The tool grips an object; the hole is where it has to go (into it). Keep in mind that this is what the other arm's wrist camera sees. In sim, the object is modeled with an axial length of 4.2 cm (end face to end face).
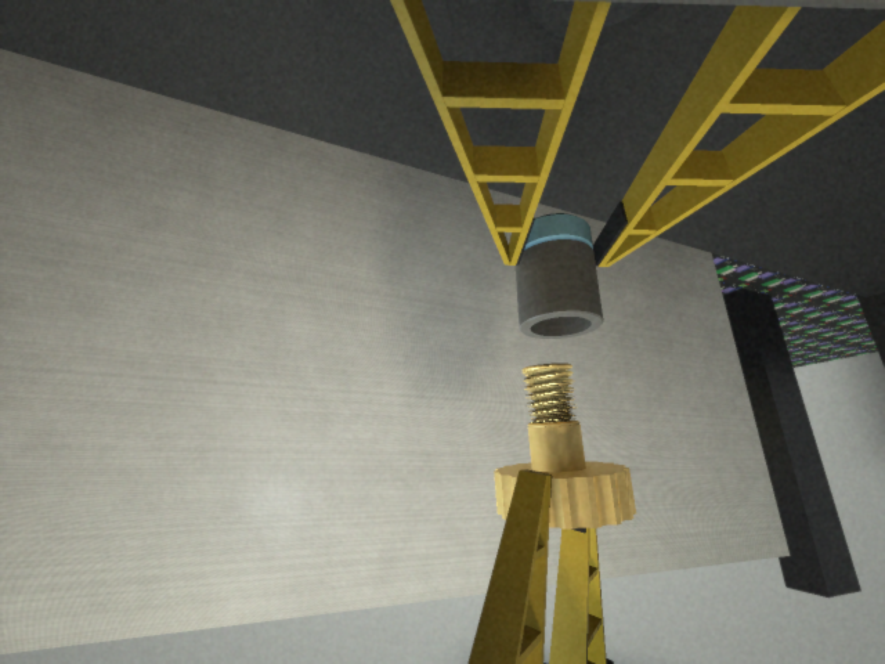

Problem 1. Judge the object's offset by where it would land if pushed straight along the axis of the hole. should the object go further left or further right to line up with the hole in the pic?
further right

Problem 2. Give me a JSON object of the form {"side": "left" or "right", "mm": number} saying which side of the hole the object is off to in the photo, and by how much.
{"side": "left", "mm": 5.1}

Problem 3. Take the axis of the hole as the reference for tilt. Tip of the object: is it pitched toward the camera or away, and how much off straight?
Toward, 7°

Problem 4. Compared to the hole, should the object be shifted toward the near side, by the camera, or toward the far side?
Toward the near side, 10.1 mm.

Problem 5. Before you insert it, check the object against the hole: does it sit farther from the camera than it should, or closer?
Farther

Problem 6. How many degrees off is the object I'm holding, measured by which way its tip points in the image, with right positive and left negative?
-2°
